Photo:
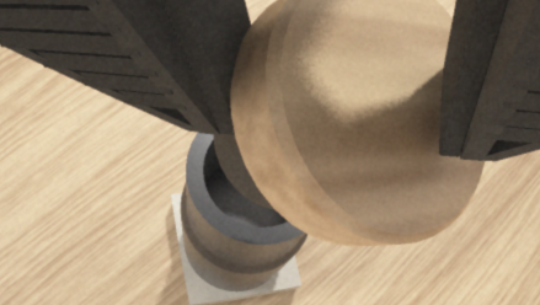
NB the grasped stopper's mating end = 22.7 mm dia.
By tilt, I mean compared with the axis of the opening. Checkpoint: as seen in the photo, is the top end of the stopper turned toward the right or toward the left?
right

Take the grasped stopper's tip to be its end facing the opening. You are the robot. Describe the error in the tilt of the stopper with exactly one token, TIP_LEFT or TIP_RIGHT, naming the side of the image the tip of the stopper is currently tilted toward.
TIP_LEFT

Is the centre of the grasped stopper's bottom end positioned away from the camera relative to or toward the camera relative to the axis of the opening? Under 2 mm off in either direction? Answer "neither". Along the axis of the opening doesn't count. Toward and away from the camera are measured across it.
Toward

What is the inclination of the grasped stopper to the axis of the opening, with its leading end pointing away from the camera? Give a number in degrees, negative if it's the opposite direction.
1

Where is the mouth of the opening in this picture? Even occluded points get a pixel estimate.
[260, 170]

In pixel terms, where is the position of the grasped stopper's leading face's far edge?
[304, 77]

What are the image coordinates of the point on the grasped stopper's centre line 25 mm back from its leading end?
[396, 96]

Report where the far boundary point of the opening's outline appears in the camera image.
[279, 122]

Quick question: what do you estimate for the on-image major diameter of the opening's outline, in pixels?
115 px

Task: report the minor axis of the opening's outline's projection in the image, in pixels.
108 px

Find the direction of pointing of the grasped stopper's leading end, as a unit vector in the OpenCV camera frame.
[-0.61, 0.23, 0.76]

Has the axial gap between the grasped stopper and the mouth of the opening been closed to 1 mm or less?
No

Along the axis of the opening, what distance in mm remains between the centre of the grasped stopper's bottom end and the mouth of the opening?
30.8 mm

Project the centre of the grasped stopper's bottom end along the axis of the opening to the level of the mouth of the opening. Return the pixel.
[256, 194]

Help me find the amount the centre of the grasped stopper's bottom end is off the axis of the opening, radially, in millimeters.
5.0 mm
